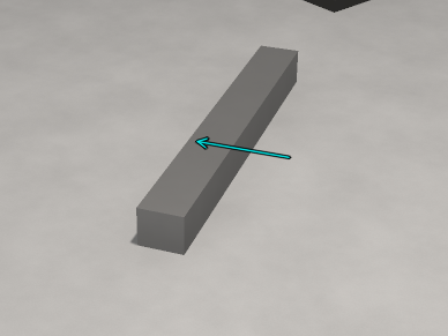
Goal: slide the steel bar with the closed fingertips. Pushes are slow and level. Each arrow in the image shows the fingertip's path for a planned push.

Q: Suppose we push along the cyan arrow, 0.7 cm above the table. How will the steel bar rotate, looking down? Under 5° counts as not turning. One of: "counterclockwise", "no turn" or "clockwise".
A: clockwise
